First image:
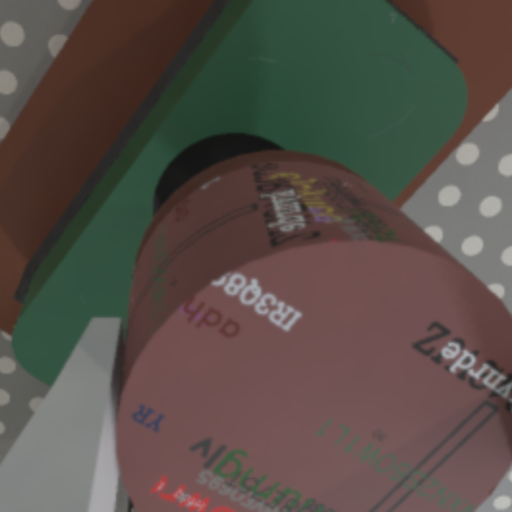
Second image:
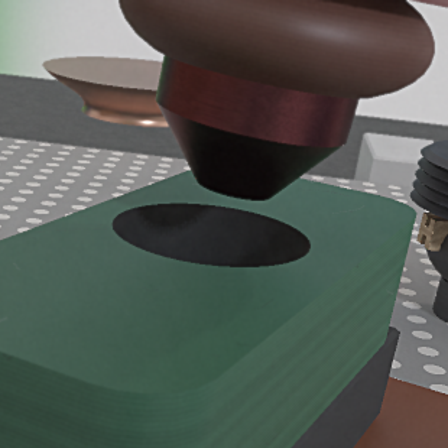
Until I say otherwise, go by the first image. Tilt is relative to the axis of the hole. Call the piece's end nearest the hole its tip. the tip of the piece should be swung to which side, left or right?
right
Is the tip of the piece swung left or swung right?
It's swung left.
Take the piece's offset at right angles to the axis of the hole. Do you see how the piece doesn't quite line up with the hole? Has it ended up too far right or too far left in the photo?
It's ended up too far right.
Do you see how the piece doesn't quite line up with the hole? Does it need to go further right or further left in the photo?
It needs to go further left.
